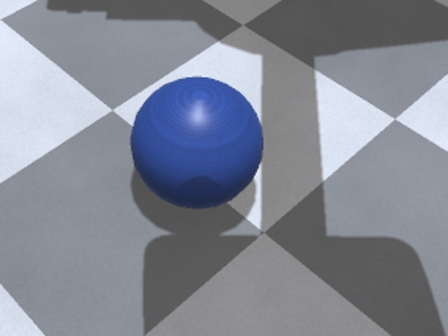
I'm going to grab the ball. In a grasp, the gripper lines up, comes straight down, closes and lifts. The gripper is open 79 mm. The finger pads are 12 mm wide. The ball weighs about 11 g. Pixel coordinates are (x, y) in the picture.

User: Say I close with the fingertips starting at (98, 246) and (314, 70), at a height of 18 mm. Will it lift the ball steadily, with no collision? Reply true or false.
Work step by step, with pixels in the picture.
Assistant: Way in: clear.
The fingers overlap it by 14 mm from their tips.
Width at the pads: 31 mm
Once gripped, the pads press on it about 10° from head-on.
Weight: about 11 g
Center of mass: (196, 142), 6 mm horizontally from the middle of where it's gripped
The pads can hold that.
Answer: true
